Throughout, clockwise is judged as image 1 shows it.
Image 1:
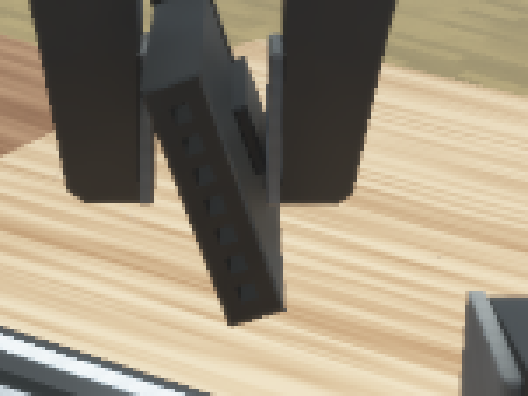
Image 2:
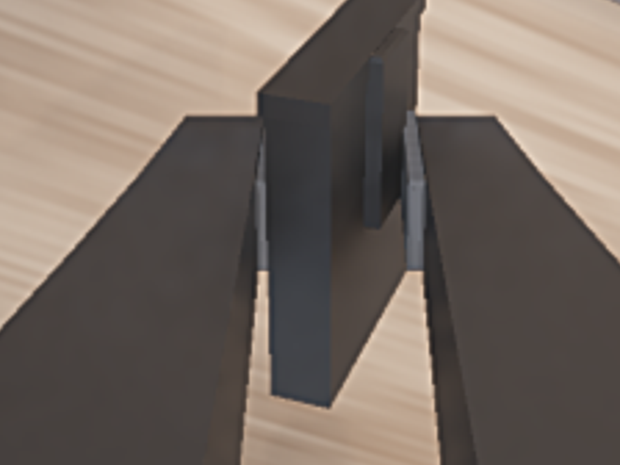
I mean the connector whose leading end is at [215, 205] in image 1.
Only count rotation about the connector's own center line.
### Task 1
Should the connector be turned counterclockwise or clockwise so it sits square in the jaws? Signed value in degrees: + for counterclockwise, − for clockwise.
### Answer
-20
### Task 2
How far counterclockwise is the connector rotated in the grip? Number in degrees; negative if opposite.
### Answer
20
